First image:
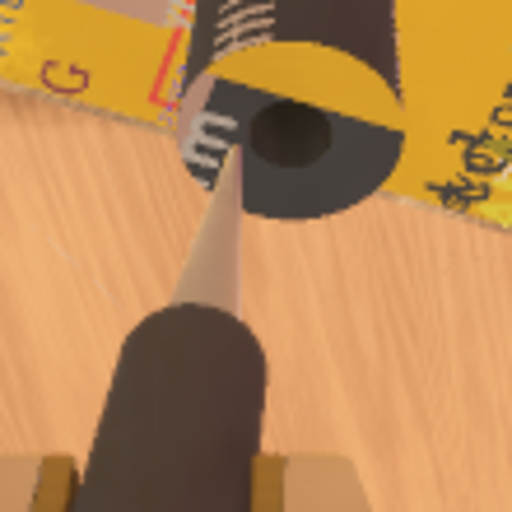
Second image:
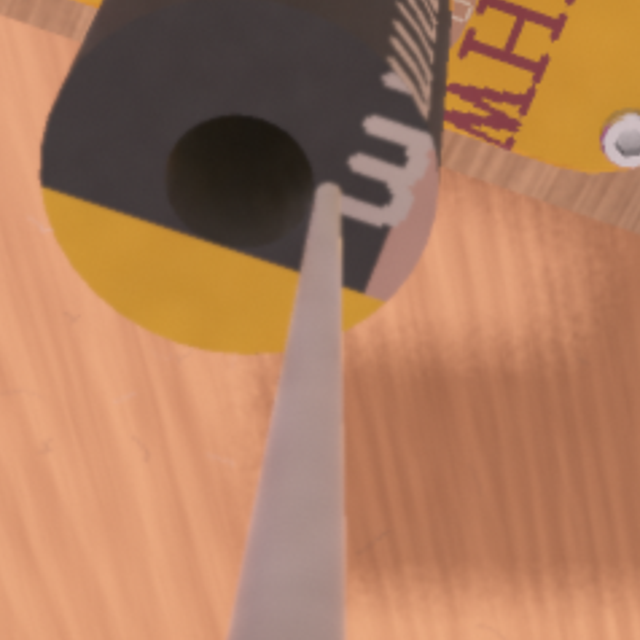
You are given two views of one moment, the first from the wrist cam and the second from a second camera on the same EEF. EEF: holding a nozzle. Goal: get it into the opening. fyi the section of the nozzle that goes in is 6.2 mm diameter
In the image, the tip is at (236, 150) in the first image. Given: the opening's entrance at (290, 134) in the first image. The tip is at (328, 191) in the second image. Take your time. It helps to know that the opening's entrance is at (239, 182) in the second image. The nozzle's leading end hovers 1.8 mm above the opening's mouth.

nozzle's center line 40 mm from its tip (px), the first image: (185, 409)
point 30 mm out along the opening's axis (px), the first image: (278, 399)
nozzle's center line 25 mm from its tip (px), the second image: (292, 584)
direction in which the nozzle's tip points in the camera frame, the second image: [0.00, -0.63, 0.78]
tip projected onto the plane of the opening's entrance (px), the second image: (331, 176)
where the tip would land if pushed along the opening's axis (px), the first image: (237, 137)
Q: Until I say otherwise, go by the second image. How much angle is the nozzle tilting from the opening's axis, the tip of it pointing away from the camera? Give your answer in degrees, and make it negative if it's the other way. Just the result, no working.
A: -16
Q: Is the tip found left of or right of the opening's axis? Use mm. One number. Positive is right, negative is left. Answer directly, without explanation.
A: 4.8
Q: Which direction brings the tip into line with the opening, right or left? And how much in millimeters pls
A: left, 4.8 mm
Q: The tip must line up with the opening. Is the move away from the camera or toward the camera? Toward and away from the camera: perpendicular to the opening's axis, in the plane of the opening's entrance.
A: away
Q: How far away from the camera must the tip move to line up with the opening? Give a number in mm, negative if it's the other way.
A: 1.5
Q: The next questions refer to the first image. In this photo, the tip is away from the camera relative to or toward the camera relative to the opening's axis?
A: away
